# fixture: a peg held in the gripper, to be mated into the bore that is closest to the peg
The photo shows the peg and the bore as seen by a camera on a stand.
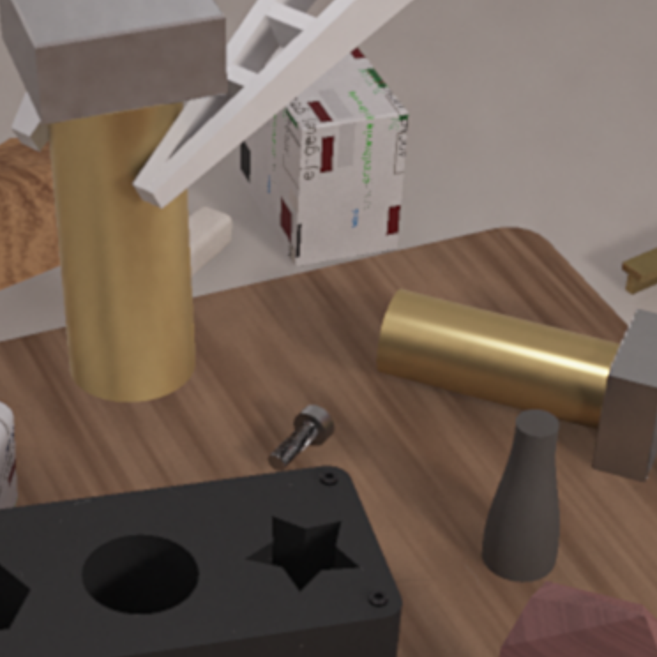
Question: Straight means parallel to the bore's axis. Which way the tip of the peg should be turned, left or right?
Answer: It should be turned to the left.
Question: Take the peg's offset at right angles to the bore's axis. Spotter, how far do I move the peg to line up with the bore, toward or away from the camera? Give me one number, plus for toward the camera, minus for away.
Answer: -1.9 mm
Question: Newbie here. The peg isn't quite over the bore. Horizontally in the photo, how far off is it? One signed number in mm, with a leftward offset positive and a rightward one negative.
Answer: +1.4 mm
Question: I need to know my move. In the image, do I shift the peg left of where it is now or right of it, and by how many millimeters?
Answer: Right of it, 1.4 mm
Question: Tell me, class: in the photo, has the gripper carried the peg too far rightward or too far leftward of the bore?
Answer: It has carried it too far leftward.
